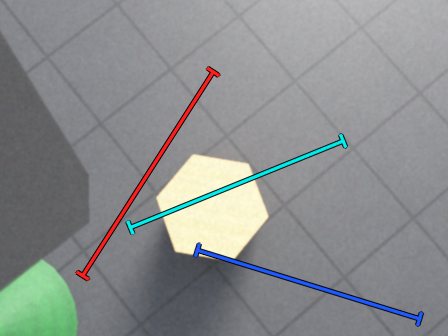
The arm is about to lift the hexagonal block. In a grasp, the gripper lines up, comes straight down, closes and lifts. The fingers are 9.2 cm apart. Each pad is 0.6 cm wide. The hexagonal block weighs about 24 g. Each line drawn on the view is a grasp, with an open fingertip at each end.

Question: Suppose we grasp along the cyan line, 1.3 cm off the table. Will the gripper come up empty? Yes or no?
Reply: No
